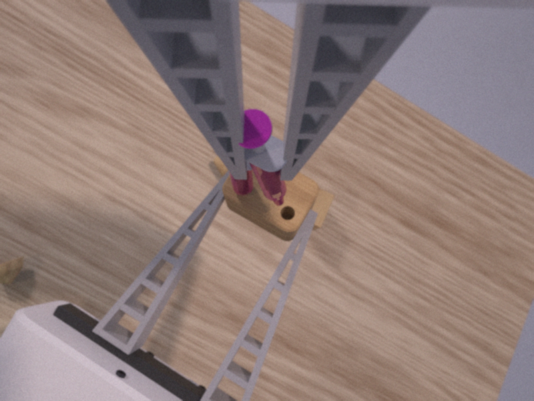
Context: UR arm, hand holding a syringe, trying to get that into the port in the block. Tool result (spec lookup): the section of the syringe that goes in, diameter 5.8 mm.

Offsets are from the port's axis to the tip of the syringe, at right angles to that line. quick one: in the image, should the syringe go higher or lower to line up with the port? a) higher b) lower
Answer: b
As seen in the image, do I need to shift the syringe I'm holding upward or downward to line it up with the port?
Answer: downward
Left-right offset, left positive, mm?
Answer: 4.4 mm
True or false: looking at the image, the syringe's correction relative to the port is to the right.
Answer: True
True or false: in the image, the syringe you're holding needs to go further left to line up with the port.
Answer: False
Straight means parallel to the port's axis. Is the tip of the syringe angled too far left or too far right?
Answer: Too far right
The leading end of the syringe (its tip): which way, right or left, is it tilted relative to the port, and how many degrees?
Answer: Right, 7°
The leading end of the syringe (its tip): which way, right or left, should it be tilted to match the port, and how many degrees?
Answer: Left, 7°
